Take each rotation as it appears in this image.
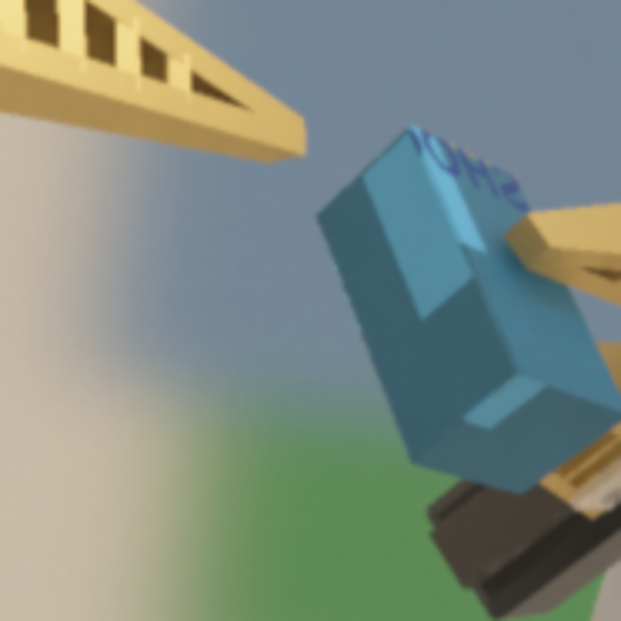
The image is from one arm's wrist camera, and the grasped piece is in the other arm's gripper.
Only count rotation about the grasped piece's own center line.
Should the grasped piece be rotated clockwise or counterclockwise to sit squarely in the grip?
Counterclockwise
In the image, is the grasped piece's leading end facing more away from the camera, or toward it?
Toward
